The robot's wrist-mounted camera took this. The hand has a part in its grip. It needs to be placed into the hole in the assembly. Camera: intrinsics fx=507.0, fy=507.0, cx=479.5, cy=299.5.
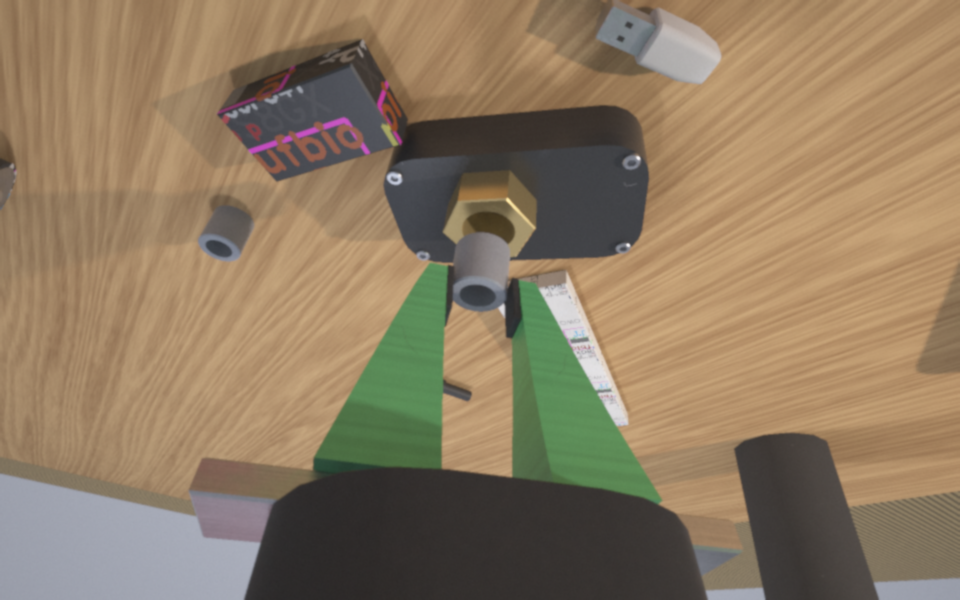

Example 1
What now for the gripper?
Move the part 0.9 mm right and 1.3 mm farther from the camera. Then push it straight in.
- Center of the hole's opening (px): [488, 231]
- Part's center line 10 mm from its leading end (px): [479, 279]
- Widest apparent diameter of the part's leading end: 55 px
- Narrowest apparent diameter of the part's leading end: 36 px
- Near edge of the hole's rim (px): [490, 211]
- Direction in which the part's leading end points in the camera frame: [0.09, -0.80, 0.59]
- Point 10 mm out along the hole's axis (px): [485, 256]
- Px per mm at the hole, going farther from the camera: 2.4
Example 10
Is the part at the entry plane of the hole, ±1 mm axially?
No
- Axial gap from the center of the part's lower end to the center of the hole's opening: 9.5 mm
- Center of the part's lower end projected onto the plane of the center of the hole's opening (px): [485, 227]
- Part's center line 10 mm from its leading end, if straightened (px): [479, 279]
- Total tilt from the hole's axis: 0°
